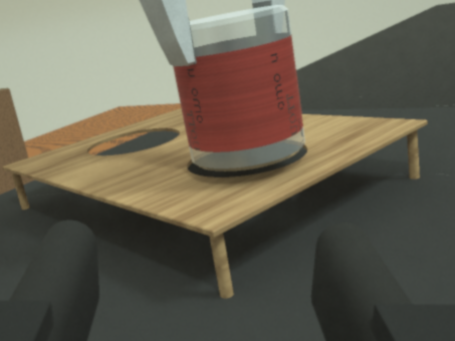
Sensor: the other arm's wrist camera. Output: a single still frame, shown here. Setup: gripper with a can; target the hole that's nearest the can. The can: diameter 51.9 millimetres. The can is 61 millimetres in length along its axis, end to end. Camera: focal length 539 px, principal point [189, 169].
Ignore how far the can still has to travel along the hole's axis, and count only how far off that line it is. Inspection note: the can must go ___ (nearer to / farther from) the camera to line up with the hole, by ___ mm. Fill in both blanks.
Farther from, 19.8 mm
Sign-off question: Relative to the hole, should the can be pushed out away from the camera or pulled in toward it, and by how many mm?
Out away from the camera, 19.8 mm
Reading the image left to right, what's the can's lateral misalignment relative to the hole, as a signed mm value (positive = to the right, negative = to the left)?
+1.2 mm
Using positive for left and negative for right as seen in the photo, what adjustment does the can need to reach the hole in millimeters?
+1.2 mm
